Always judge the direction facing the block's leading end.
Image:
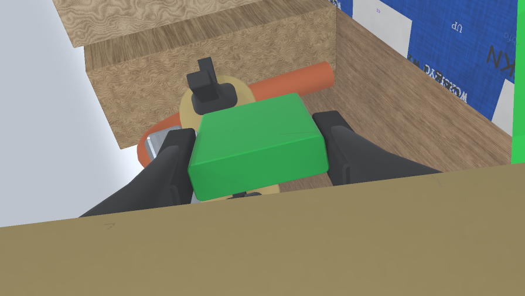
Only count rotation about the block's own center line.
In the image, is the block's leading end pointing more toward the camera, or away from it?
Away
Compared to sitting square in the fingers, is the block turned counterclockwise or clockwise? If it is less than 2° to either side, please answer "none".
Clockwise
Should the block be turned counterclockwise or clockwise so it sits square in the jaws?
Counterclockwise
